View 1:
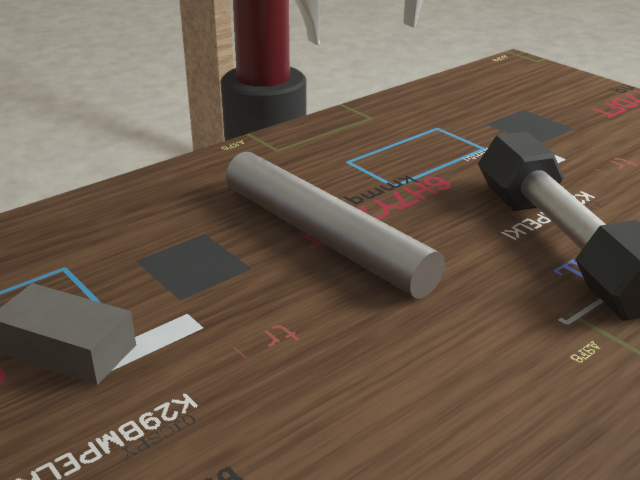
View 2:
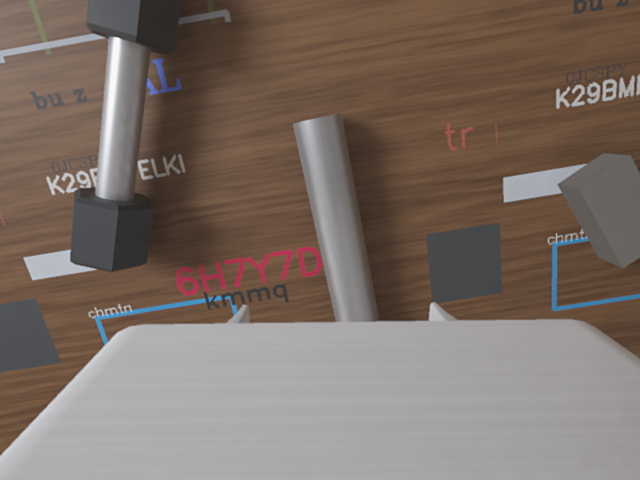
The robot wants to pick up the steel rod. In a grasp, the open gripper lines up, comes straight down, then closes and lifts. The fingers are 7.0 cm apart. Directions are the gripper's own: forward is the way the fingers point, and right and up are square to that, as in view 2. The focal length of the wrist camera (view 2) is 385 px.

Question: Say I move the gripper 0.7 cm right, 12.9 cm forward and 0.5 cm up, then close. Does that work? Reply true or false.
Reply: false

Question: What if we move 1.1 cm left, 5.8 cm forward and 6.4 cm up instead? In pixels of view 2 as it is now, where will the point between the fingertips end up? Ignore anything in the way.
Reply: (311, 141)

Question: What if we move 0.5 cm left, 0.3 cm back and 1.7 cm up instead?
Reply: (328, 280)

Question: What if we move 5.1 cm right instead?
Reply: (469, 314)

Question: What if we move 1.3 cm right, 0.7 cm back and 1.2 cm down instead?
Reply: (374, 353)

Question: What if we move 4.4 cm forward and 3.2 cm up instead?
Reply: (334, 212)

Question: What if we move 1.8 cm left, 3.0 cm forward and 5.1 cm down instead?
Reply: (298, 380)

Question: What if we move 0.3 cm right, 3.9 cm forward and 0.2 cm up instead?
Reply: (341, 275)

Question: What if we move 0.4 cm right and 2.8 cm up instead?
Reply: (351, 247)
